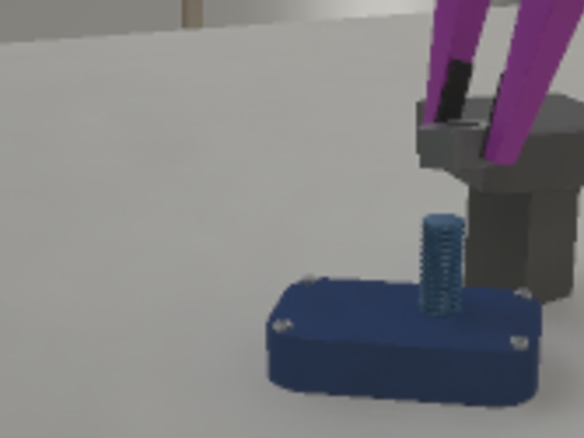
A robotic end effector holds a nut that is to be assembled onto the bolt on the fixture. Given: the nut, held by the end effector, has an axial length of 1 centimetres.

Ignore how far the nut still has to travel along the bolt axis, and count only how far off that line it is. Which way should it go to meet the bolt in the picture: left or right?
Left
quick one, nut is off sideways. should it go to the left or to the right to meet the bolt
to the left
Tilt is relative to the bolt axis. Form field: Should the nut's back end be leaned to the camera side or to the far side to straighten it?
The back end should be leaned 6° to the camera side.
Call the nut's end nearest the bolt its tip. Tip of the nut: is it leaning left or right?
Right.
